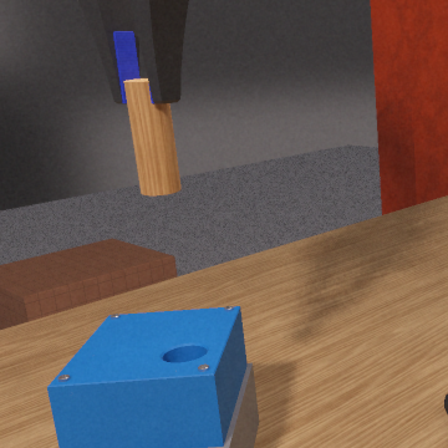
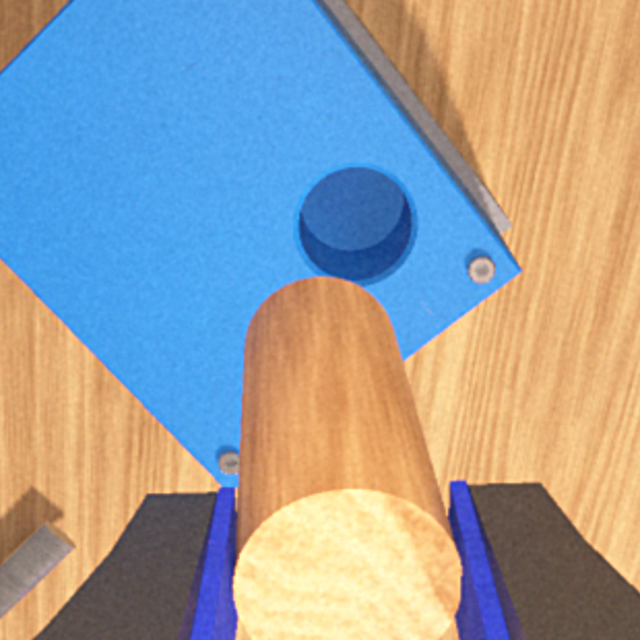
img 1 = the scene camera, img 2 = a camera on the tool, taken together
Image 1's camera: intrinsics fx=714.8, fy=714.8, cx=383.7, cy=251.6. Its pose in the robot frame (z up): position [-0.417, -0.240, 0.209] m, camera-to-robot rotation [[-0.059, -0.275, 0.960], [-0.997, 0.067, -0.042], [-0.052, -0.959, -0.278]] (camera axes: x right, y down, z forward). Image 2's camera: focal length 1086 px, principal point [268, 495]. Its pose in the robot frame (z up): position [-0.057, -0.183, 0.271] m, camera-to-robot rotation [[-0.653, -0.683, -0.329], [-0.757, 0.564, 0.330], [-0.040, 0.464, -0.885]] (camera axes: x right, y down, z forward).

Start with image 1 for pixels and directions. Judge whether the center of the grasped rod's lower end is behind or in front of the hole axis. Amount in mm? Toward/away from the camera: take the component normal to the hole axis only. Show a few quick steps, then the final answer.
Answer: Image 1: tip at [161, 190], hole at [184, 352]
Image 2: tip at [319, 349], hole at [355, 226]
Let g be the gap along the axis, d the offset away from image 1's camera, and s the offset to the right in image 1
s ≈ -0.2 mm
In image 1 it looks 74.0 mm out along the axis: 0.92 g + 0.38 d = 74.0
In image 2 it looks 13.3 mm out along the axis: 0.24 g - 0.67 d - 0.7 s = 13.3
Solving: g = 77.1 mm, d = 8.0 mm
Answer: 8.0 mm behind
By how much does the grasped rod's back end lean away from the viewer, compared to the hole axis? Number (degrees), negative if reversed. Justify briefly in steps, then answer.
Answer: If it were straight, the grasped rod would be seen about 80° from end-on
It's seen about 77° from end-on
Its back end leans 80 - 77 = 3° toward the viewer, so its tip points away from the viewer
Answer: -3
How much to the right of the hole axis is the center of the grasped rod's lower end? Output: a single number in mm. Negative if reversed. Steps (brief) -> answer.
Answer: Tip at [161, 190], hole at [184, 352]
Gap along the axis ≈ 76.7 mm
Pushed straight in, it lands at [183, 346]
Its miss has a component of 0.5 px to the left
Scale that way ≈ 2.18 px/mm
Offset = 0.5 / 2.18 = 0.2 mm
Answer: -0.2
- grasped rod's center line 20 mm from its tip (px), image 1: [155, 147]
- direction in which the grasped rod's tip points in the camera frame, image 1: [0.04, 0.94, 0.33]
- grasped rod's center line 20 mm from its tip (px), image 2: [328, 424]
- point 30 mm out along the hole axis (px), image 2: [361, 273]
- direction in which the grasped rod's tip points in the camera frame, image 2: [0.00, -0.49, 0.87]
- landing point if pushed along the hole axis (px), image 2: [319, 202]
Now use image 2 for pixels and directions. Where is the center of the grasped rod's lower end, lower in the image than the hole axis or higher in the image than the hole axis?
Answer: higher
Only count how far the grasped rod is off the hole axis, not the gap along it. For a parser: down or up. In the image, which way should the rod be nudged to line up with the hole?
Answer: down
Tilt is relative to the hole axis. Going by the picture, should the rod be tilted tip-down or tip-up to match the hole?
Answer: tip-down
